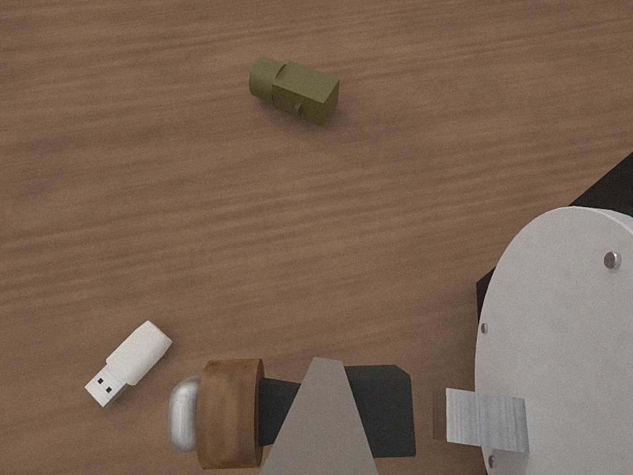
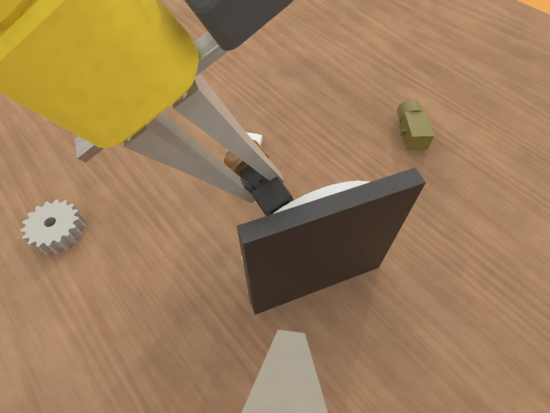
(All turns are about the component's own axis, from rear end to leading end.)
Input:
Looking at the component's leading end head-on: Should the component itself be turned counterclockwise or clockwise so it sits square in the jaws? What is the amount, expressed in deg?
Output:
counterclockwise, 14°
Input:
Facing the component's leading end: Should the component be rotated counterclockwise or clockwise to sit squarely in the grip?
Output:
counterclockwise
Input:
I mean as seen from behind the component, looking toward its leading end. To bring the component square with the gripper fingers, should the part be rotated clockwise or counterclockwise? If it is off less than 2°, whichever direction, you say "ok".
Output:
clockwise
